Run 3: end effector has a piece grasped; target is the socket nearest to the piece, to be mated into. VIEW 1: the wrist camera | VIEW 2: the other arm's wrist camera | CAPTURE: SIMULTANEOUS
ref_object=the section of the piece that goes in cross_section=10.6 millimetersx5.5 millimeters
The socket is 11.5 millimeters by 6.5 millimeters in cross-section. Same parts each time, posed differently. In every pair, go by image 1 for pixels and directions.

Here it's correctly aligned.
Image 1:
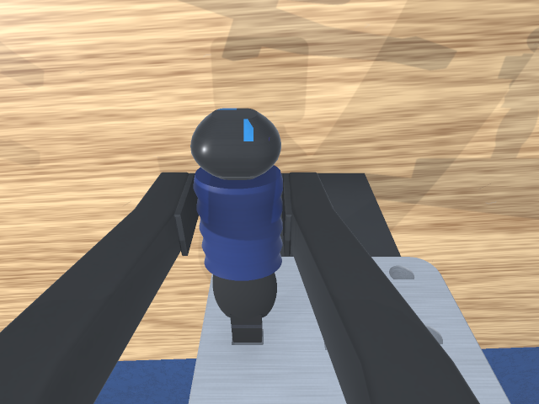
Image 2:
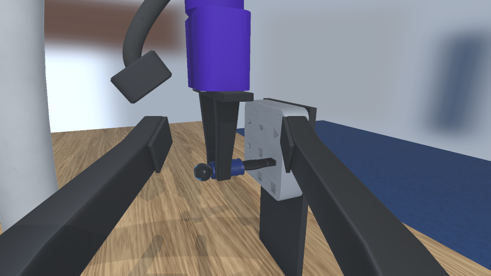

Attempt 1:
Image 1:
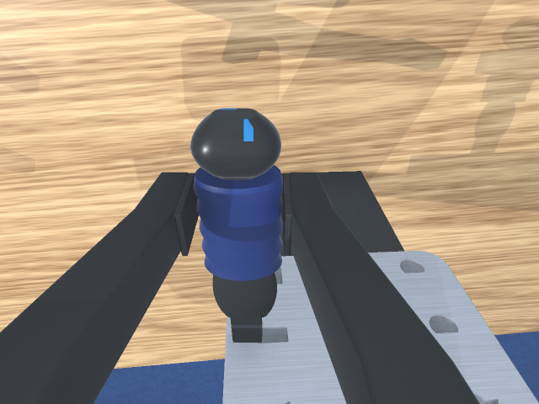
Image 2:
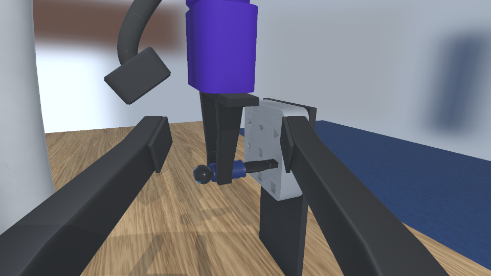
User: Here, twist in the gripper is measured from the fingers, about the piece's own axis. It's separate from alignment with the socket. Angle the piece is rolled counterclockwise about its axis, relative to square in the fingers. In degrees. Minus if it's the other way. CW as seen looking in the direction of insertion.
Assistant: 0
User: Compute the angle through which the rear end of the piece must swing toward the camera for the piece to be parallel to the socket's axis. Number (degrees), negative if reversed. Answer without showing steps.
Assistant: 0
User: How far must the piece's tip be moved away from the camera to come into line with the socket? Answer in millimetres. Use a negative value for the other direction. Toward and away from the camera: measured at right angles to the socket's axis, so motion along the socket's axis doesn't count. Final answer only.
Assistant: +1.9
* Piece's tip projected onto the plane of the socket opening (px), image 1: (248, 340)
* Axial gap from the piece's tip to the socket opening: 2.8 mm

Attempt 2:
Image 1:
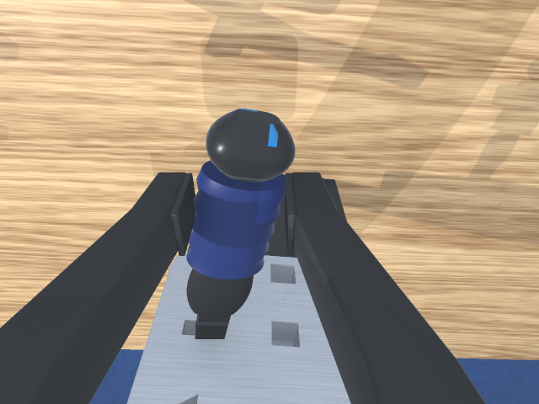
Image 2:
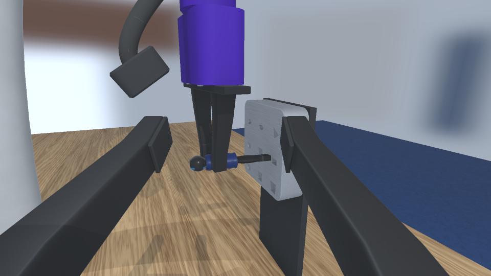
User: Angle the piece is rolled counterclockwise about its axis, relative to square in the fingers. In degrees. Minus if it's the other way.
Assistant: +9
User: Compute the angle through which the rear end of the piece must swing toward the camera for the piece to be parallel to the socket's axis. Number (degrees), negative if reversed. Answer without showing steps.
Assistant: -1
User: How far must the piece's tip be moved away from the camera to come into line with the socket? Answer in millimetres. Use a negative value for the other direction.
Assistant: +4.4
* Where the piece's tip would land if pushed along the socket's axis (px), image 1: (209, 337)
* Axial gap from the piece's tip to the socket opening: 3.1 mm

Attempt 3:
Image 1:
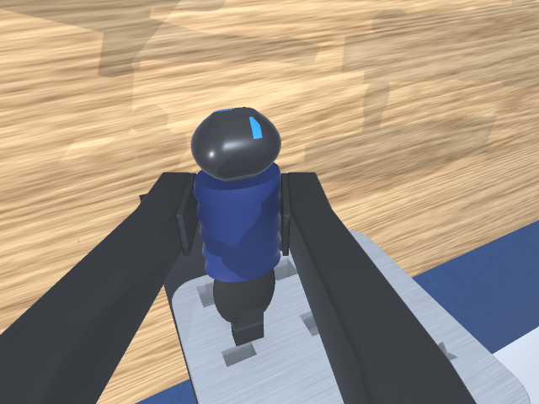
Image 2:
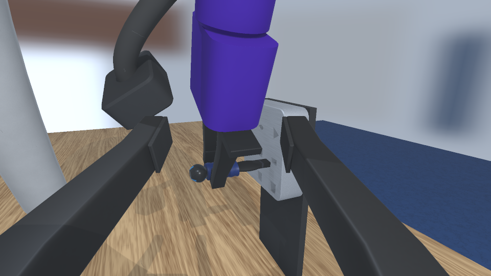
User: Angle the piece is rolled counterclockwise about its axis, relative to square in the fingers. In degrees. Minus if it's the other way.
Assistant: +21
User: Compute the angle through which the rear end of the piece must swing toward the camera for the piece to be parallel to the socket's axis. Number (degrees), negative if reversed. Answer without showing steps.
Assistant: 0
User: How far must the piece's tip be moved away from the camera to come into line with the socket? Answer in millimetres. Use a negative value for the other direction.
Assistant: -3.8
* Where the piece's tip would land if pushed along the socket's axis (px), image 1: (248, 342)
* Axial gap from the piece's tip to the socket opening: 4.2 mm
